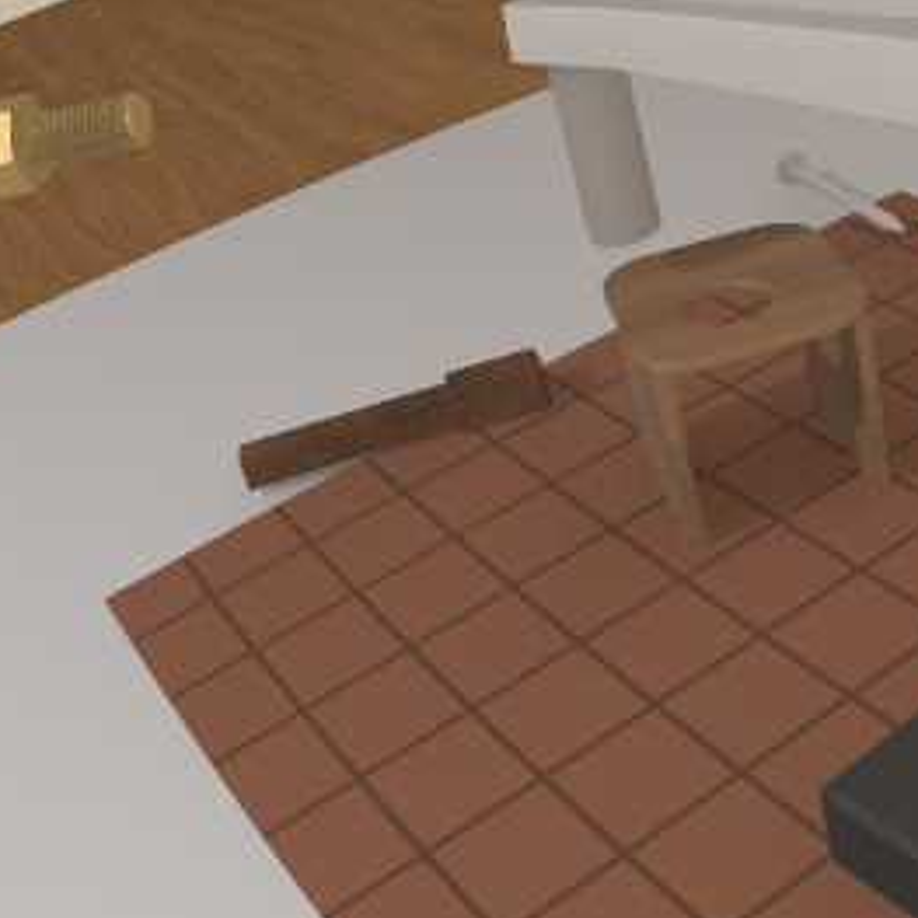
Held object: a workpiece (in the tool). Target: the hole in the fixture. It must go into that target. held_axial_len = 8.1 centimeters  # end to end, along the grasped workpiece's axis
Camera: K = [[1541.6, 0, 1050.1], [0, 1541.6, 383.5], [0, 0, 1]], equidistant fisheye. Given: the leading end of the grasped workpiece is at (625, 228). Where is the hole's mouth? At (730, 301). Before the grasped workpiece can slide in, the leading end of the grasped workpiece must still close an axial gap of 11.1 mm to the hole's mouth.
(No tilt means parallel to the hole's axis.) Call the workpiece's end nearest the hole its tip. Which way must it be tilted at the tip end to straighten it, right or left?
left
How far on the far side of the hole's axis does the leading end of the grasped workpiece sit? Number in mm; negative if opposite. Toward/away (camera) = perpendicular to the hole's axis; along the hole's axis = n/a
15.5
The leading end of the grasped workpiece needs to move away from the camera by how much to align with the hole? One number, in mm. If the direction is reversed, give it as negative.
-15.5
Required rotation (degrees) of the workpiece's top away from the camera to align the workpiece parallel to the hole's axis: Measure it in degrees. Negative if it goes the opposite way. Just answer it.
3.6
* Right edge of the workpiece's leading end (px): (661, 220)
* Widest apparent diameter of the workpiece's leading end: 74 px
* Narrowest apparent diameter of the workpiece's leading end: 35 px
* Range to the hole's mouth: 27.9 cm
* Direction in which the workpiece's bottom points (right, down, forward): [0.07, 0.80, 0.59]
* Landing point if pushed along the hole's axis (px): (635, 280)
